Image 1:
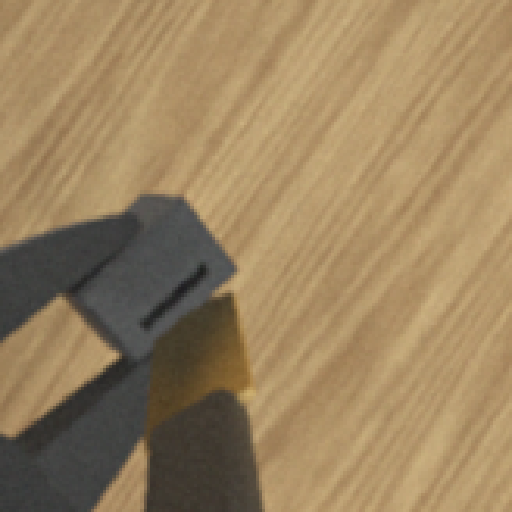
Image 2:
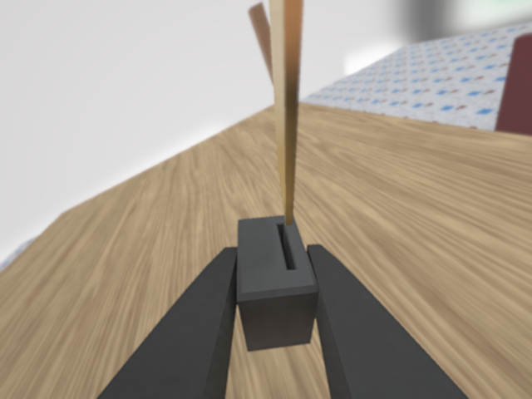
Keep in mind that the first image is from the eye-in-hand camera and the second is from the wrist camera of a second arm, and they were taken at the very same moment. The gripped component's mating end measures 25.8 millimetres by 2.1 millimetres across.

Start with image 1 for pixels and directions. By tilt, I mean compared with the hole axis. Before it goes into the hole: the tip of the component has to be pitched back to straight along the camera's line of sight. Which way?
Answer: Toward the lens
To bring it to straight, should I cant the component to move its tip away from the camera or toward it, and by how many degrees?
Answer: Tip toward the camera, 14°
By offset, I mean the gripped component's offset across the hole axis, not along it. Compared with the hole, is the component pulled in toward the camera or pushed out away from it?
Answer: Pulled in
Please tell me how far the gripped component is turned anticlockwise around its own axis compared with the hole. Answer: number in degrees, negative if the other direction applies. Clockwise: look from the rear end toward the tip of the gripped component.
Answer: -3
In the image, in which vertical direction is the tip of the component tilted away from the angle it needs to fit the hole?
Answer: Up
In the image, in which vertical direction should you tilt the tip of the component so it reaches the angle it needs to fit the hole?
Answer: Down
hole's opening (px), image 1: [175, 297]
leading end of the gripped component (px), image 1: [194, 310]
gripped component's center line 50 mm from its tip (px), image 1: [197, 382]
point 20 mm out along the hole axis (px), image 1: [198, 307]
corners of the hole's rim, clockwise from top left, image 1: [138, 323], [204, 263], [210, 272], [146, 332]
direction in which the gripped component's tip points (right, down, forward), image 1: [0.03, -0.45, 0.89]
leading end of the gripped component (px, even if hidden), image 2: [284, 204]
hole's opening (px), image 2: [285, 243]
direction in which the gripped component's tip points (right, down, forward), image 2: [0.09, 0.56, 0.83]
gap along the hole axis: 23 mm
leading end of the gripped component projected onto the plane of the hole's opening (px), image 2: [283, 246]
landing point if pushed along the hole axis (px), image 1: [168, 299]
